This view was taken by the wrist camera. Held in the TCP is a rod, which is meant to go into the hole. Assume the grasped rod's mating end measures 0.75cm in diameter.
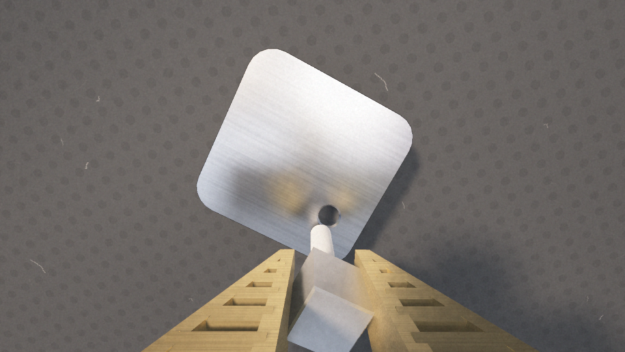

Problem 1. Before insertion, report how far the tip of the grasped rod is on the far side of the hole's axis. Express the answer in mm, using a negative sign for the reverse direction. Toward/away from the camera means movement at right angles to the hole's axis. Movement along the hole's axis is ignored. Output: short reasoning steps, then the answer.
Tip at (320, 234), hole at (328, 216)
Gap along the axis ≈ 1.3 mm
Pushed straight in, it lands at (320, 232)
Its miss has a component of 15.0 px away from the camera
Scale that way ≈ 2.5 px/mm
Offset = 15.0 / 2.5 = 6.0 mm
Final answer: 6.0
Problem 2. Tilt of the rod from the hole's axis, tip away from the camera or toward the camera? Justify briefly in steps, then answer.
If it were straight, the rod would be seen about 24° from end-on
It's seen about 26° from end-on
Its rear end leans 26 - 24 = 2° away from the camera, so its tip points toward the camera
Final answer: Toward
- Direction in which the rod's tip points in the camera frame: [-0.01, -0.23, 0.97]
